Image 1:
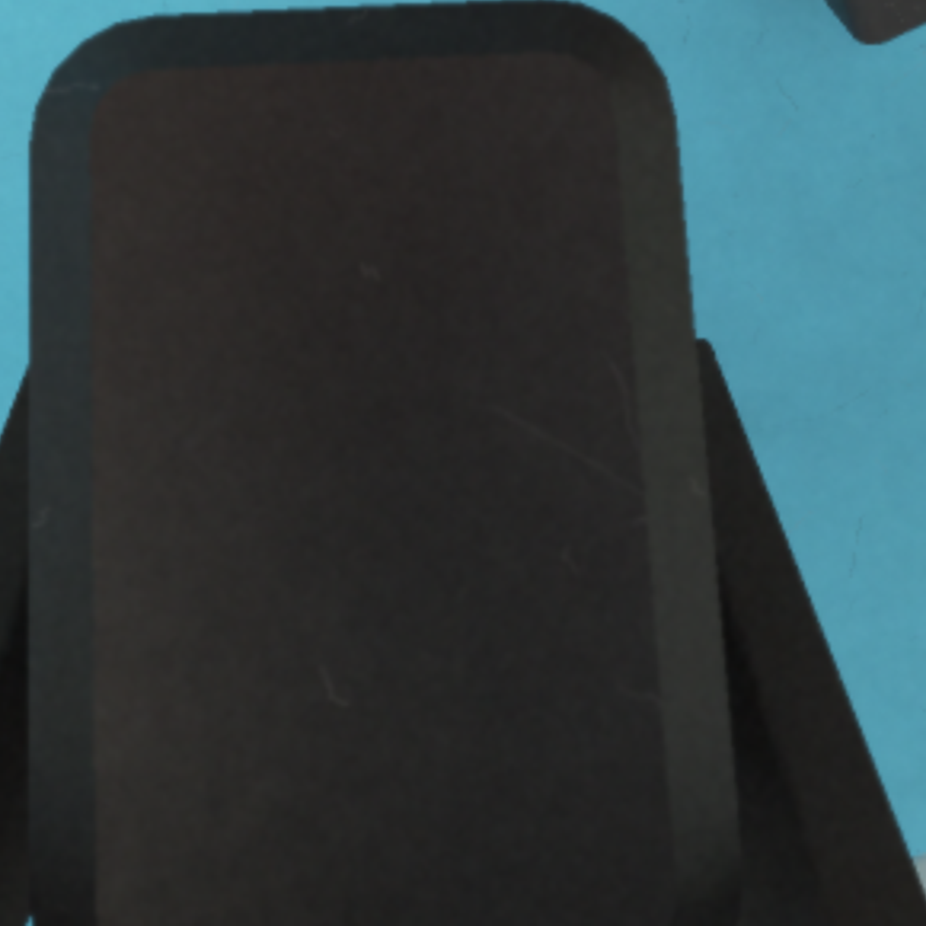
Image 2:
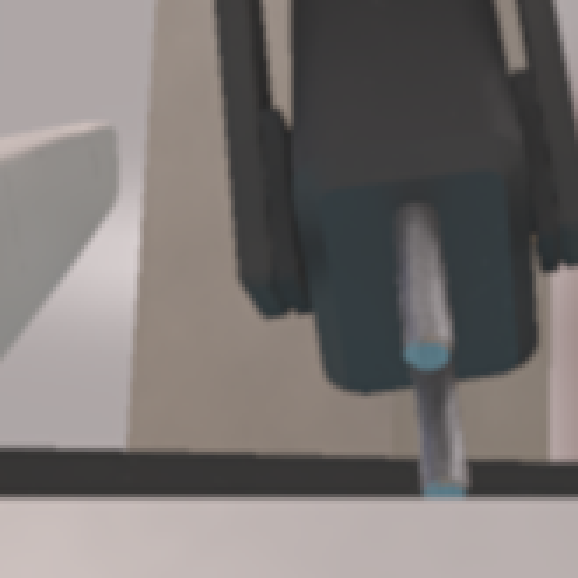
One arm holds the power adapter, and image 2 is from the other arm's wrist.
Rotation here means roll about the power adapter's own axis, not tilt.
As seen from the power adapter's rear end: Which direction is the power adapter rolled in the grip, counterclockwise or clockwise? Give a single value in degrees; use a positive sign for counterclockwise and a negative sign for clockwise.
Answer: 2.6
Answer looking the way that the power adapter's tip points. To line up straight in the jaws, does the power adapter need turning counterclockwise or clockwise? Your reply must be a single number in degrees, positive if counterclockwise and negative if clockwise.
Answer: -2.6
